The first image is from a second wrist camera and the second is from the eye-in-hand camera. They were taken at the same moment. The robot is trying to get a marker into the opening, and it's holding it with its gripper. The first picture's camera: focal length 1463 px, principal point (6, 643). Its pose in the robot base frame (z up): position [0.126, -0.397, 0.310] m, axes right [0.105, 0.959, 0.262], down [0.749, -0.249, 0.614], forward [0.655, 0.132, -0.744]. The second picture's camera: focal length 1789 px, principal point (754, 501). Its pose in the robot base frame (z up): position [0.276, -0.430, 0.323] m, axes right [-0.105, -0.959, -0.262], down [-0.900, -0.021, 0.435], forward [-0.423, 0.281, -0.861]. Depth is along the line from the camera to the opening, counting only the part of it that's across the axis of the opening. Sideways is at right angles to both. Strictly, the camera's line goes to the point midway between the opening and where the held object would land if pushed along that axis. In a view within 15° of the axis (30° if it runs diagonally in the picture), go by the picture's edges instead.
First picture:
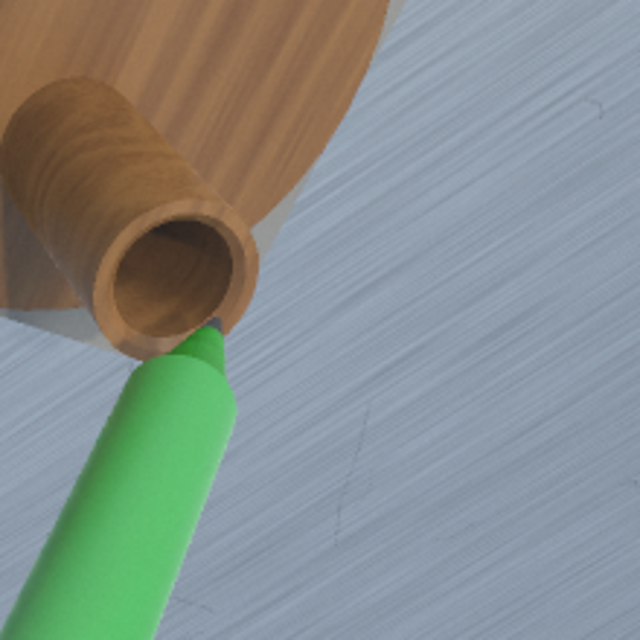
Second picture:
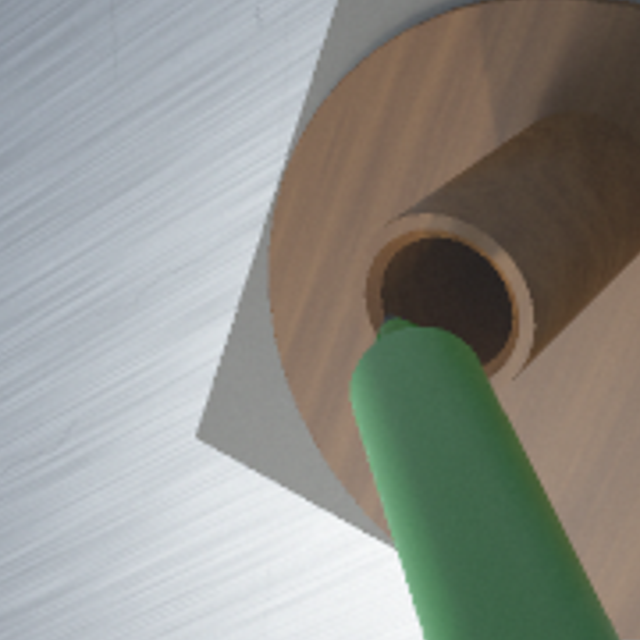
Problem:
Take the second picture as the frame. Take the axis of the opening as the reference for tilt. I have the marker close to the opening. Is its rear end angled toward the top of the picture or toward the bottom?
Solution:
Bottom
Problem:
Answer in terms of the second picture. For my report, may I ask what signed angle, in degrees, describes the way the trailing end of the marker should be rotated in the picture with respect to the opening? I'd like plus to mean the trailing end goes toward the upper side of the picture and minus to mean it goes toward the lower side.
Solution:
+20°
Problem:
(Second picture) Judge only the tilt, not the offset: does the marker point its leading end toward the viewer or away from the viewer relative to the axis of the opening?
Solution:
Away
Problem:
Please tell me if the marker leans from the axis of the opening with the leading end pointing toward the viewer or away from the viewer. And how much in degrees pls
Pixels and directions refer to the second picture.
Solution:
Away, 27°
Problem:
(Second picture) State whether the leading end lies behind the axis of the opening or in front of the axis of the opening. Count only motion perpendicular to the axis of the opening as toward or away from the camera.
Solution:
Behind
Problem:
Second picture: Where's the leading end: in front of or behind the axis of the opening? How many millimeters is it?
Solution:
Behind, 0.8 mm
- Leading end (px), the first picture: (216, 321)
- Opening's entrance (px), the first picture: (176, 284)
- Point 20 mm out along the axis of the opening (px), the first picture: (237, 359)
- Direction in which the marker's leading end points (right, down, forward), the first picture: [0.31, -0.62, 0.72]
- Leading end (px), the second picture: (390, 320)
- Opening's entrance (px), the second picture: (441, 309)
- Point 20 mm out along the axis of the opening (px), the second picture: (360, 377)
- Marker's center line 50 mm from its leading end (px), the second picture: (470, 517)
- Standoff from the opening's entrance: 7.9 mm
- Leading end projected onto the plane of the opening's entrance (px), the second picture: (421, 295)
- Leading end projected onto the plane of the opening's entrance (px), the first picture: (193, 293)
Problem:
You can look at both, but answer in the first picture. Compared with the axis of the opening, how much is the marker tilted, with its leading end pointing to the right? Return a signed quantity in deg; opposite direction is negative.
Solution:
26
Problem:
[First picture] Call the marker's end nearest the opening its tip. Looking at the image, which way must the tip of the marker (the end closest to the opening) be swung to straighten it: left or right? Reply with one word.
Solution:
left
